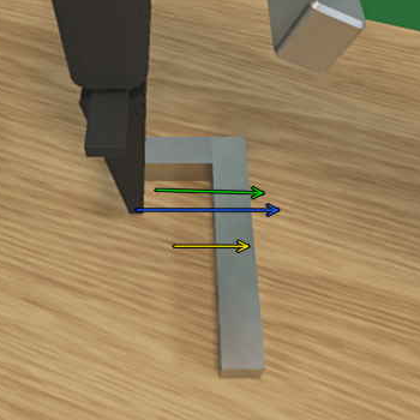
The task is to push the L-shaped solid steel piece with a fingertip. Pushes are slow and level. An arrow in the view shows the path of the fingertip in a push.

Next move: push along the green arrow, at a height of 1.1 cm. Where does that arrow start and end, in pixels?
From (155, 189) to (262, 193)

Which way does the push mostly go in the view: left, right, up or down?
right

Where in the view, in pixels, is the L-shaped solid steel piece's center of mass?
(217, 221)

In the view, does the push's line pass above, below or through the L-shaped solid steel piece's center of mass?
Above it

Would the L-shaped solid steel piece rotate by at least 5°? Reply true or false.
true
